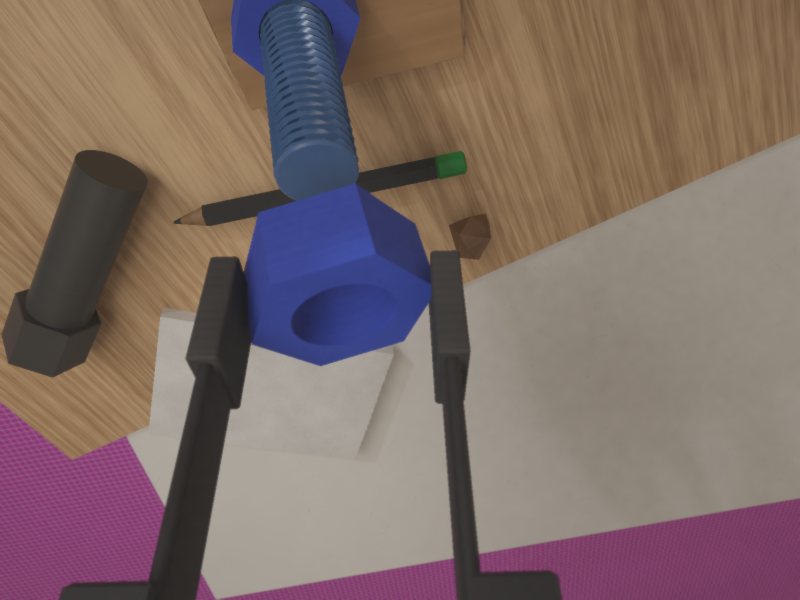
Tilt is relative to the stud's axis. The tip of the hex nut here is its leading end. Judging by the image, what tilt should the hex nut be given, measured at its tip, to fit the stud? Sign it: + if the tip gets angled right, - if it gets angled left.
4°
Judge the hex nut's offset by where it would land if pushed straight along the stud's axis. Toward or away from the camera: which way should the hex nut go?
Away from the camera
